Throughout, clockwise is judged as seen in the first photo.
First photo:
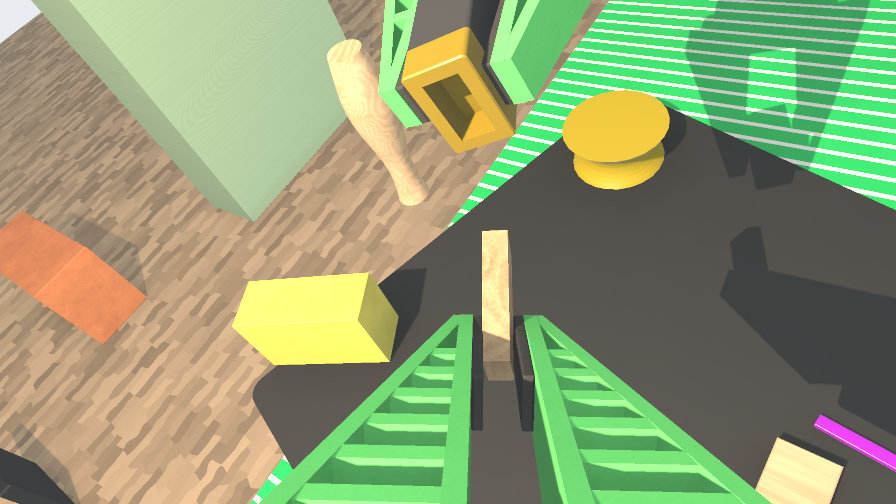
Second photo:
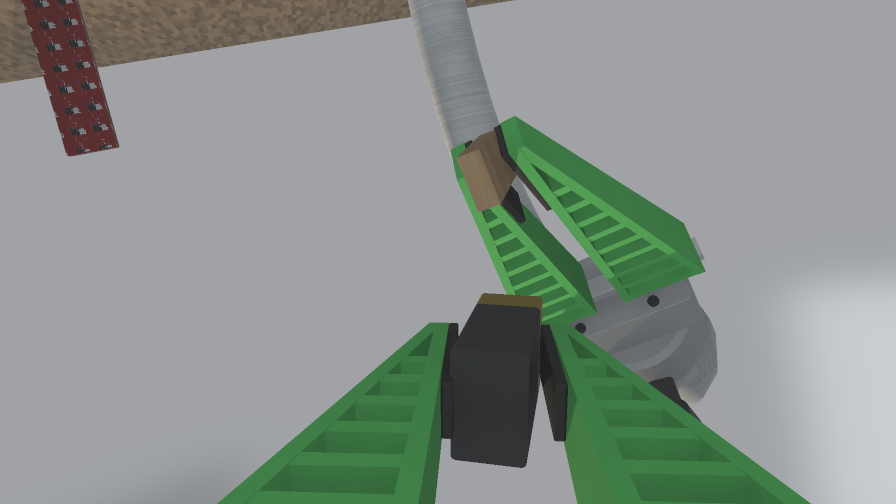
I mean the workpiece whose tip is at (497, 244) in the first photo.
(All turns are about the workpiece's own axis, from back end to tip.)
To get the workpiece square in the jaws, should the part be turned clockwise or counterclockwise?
clockwise
